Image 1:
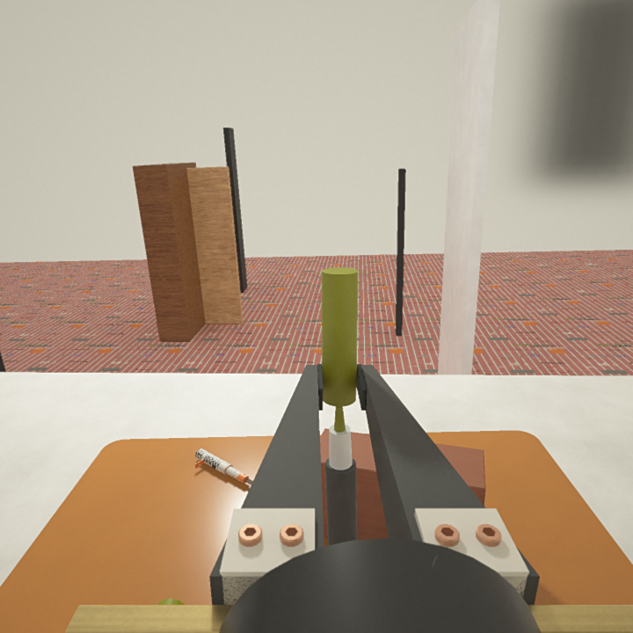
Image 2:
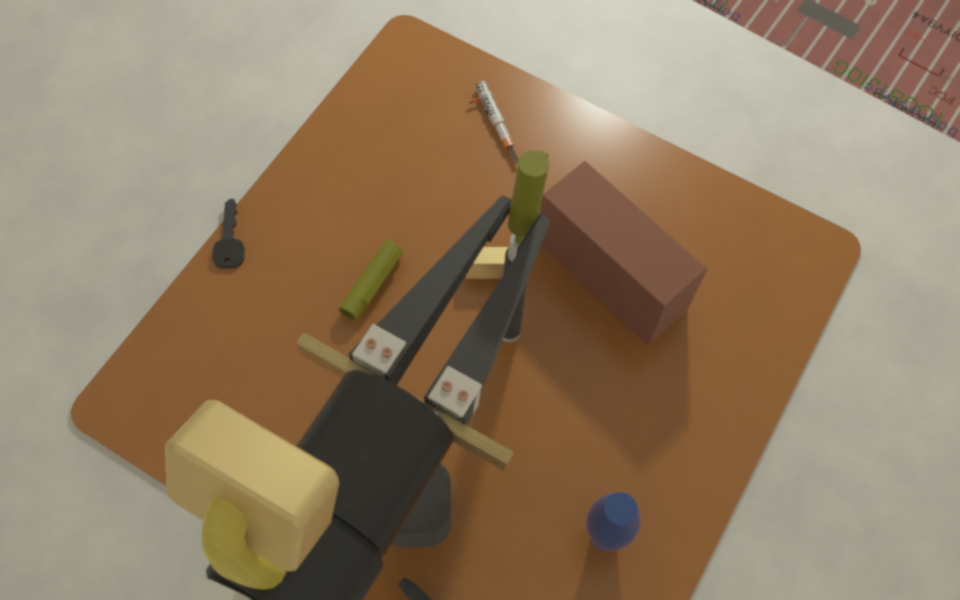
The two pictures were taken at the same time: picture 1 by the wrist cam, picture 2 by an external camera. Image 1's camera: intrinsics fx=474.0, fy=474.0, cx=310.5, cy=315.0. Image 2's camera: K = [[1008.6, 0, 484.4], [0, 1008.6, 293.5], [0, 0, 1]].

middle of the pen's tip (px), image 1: (339, 405)
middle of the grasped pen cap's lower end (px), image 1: (339, 399)
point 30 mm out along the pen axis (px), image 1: (337, 337)
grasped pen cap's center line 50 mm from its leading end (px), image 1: (339, 278)
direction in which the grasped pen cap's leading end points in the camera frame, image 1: [0.01, 0.96, 0.28]
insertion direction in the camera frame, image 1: [0.04, 0.94, 0.33]
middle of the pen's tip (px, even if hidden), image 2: (520, 228)
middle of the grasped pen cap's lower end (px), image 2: (521, 225)
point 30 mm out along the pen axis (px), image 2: (523, 196)
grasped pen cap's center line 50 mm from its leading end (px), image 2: (533, 167)
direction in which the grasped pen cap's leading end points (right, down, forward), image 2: [-0.07, 0.46, 0.89]
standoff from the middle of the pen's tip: 2.5 mm
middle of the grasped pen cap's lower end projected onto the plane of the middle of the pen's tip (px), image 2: (521, 227)
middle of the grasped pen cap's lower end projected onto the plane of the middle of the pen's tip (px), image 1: (339, 404)
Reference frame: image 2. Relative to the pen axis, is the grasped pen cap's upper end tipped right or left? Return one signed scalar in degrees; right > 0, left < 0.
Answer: 3
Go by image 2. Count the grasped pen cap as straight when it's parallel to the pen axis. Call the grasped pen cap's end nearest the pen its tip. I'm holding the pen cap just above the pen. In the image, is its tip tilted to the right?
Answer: No
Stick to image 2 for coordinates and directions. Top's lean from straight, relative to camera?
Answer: 2° away from the camera.
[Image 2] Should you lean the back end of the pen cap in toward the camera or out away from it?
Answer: toward
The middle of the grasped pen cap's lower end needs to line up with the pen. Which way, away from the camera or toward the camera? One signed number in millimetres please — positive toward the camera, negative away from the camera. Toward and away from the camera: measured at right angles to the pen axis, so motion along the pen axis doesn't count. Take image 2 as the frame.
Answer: 0.6
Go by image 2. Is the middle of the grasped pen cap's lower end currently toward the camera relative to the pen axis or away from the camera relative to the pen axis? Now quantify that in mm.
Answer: away, 0.6 mm
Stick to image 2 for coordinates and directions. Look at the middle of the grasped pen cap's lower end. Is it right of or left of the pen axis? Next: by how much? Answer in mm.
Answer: right, 0.3 mm
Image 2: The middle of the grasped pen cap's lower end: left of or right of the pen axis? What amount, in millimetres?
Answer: right, 0.3 mm
